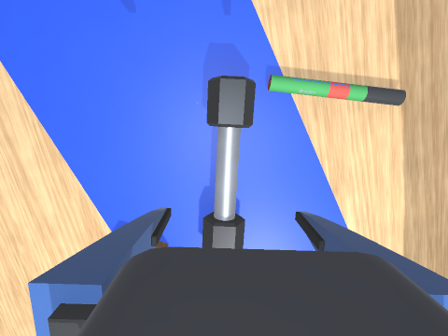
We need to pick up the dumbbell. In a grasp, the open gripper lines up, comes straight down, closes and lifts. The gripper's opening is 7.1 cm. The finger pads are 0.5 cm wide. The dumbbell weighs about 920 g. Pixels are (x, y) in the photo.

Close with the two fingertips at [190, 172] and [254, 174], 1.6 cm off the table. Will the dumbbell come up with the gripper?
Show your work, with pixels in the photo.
Way in: clear.
The fingers overlap it by 1.6 cm from their tips.
Width at the pads: 2.3 cm
Once gripped, the pads press on it head-on.
Weight: about 920 g
Center of mass: [226, 173], 0.2 cm horizontally from the middle of where it's gripped
The pads can hold that.
Answer: Yes
